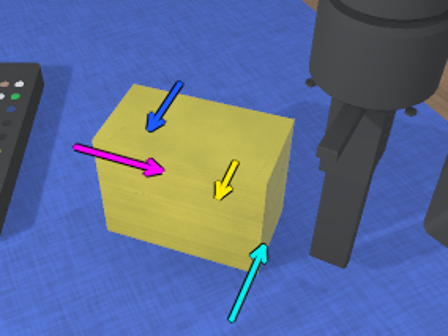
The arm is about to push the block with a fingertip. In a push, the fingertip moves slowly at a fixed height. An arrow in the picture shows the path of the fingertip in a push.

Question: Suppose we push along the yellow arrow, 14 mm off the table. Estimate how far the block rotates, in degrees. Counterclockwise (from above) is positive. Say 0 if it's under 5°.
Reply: -10

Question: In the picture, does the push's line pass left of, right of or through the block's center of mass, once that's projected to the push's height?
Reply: Right of it

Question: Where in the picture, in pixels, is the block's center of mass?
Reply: (195, 178)

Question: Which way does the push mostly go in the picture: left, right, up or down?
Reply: down

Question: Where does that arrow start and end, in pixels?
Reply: From (235, 162) to (218, 197)
